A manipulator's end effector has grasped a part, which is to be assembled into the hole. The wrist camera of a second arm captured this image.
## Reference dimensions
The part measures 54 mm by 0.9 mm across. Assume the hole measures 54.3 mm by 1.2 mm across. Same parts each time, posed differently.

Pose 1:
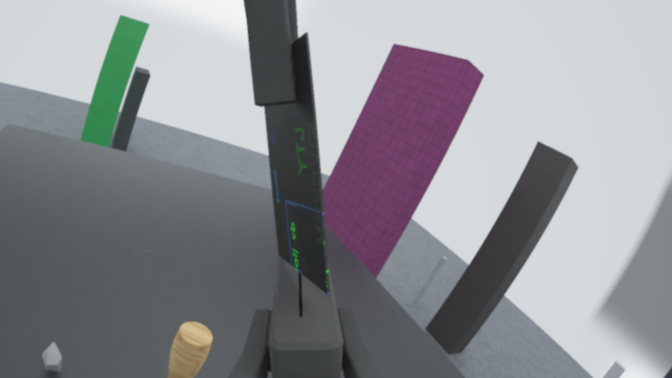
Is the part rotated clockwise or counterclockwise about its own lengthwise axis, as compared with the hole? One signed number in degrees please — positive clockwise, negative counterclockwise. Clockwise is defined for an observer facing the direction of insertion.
-21
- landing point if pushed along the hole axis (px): (300, 280)
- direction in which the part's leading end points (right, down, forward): [0.09, 0.97, 0.21]

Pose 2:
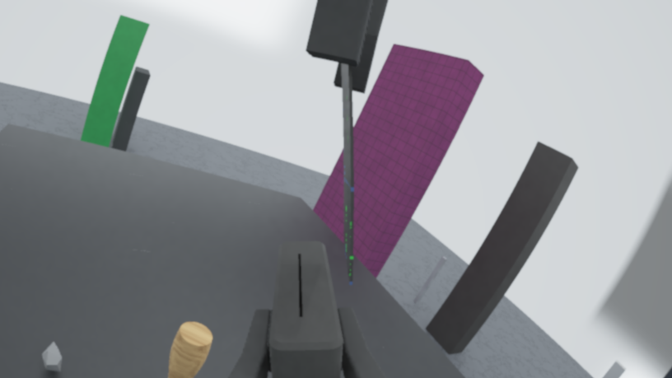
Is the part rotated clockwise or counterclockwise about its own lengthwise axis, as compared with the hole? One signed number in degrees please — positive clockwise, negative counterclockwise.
5
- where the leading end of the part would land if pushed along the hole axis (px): (345, 293)
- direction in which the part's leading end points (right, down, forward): [0.02, 0.98, 0.19]

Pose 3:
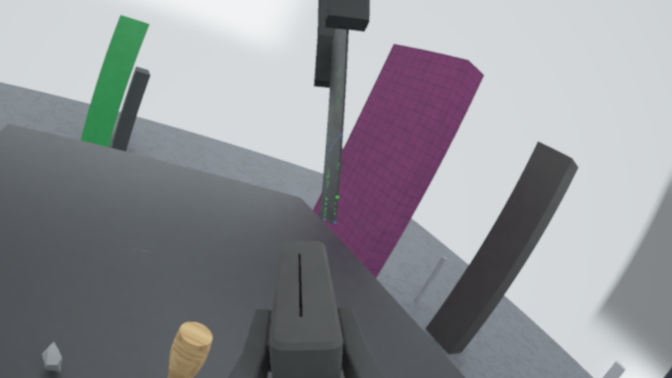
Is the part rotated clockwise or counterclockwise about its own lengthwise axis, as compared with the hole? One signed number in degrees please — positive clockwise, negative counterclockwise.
0
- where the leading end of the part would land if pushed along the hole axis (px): (325, 279)
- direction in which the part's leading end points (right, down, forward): [-0.08, 1.00, 0.04]

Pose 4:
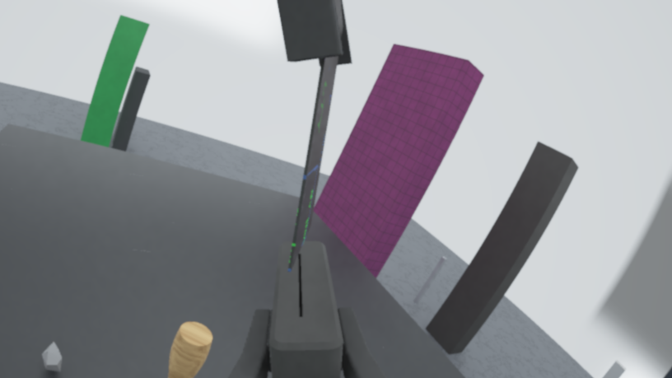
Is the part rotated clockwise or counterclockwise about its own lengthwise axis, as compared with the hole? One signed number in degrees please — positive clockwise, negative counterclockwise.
9
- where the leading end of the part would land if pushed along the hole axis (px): (302, 292)
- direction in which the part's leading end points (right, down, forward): [-0.15, 0.95, 0.26]

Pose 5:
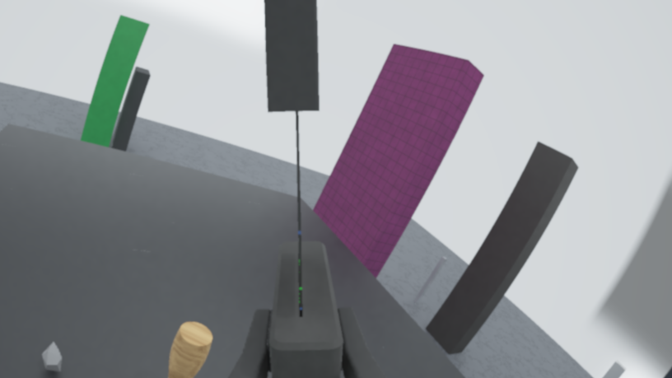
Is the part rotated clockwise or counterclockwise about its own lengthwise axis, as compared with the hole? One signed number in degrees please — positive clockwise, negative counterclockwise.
0
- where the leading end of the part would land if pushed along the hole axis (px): (300, 280)
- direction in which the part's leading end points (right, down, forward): [0.03, 0.95, 0.32]

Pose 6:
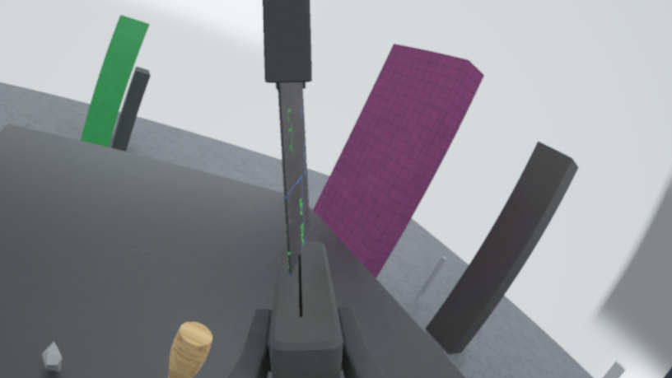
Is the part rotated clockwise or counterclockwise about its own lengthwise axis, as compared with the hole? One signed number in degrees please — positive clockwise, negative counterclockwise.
9
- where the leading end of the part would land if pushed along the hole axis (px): (301, 271)
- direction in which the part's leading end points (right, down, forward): [0.06, 0.95, 0.30]

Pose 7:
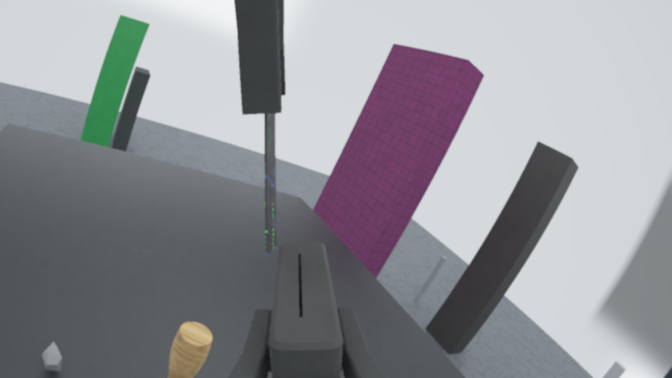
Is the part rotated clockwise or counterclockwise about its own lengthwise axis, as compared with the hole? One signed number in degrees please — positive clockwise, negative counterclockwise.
0
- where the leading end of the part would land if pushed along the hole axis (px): (272, 268)
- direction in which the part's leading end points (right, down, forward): [0.01, 1.00, 0.00]
